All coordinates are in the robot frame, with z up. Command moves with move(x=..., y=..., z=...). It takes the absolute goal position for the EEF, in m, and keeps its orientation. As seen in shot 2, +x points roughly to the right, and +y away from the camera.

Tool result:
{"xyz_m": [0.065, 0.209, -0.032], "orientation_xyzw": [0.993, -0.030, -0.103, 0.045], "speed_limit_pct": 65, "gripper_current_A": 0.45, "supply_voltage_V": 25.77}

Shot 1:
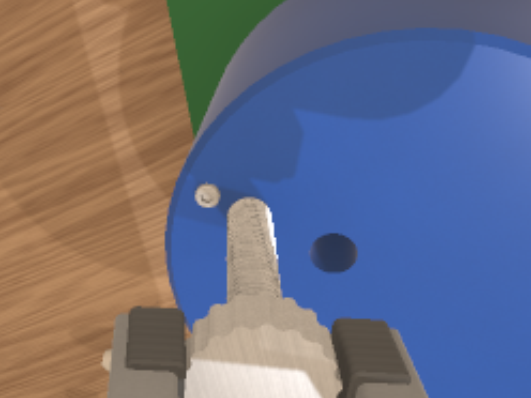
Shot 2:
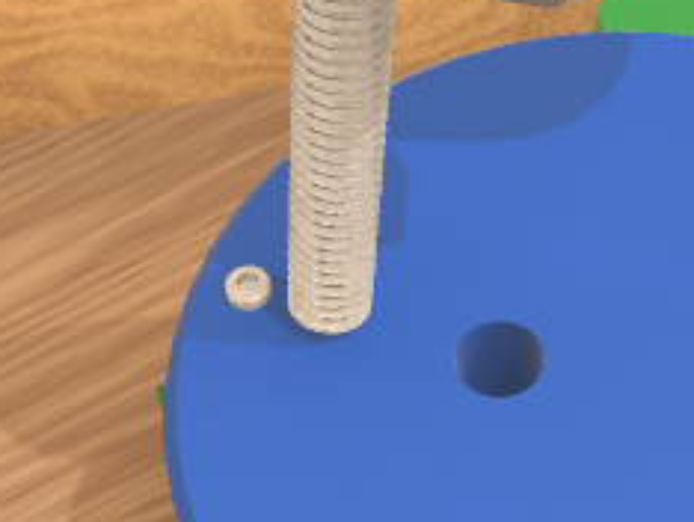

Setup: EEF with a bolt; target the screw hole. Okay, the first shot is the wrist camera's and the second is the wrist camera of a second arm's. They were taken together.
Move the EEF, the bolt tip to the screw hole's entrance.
move(x=0.084, y=0.201, z=-0.034)

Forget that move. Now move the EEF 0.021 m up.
move(x=0.065, y=0.209, z=-0.011)
